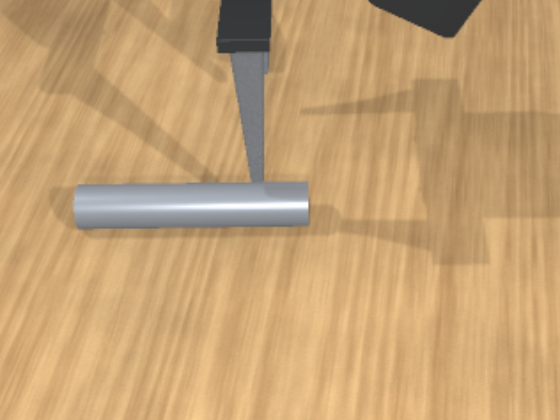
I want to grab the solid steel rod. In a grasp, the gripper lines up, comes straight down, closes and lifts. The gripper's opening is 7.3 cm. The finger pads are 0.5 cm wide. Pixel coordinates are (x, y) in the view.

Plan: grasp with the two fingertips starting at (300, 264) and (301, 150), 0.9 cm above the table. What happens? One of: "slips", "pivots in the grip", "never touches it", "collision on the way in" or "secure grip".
secure grip
